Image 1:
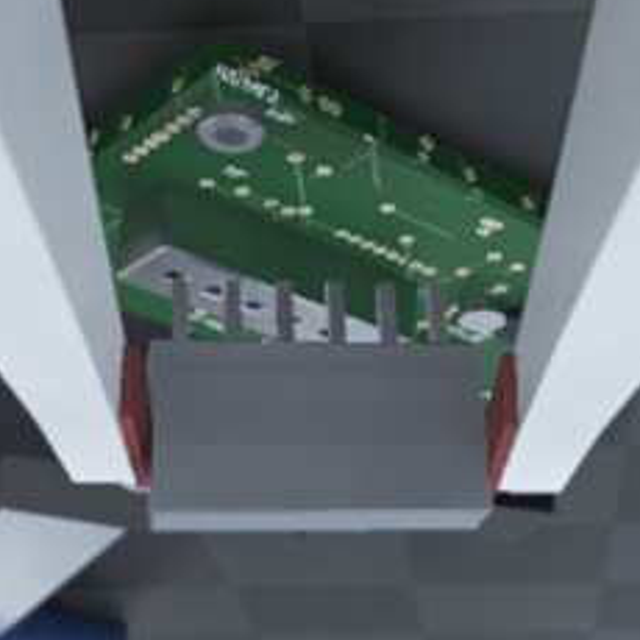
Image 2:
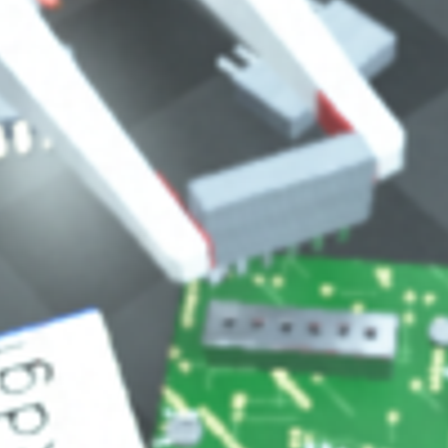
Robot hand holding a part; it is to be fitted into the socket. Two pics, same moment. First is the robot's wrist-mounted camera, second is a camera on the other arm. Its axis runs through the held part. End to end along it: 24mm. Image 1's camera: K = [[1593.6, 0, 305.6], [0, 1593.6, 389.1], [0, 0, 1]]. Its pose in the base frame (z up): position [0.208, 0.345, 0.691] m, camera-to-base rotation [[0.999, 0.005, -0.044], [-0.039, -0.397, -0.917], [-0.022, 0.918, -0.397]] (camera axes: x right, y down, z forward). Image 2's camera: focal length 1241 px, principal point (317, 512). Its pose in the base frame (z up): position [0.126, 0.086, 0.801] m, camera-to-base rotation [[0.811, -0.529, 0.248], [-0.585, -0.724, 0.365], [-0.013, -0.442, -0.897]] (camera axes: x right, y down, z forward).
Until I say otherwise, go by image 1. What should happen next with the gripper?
Tilt the part's back end 4.1° left and 3.3° toward the camera, pivoting on its leading end. Turn it 31.0° clockwise, as seen from its back end. Shift the part 4 mm left and 13 mm away from the camera. Then guide it straight in.
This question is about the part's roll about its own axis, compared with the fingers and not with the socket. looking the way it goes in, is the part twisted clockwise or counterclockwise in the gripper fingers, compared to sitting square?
clockwise
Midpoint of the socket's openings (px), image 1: (272, 315)
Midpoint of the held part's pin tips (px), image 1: (308, 284)
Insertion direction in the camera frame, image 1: [0.02, -0.92, 0.40]
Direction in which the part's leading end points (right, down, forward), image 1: [-0.05, -0.94, 0.34]
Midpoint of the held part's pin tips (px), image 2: (278, 258)
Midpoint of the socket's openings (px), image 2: (300, 327)
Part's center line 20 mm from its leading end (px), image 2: (284, 184)
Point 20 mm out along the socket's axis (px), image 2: (297, 257)
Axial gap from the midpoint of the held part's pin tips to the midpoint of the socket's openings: 3 mm
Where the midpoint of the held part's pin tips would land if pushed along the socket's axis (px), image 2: (278, 268)
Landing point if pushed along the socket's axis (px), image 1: (309, 257)
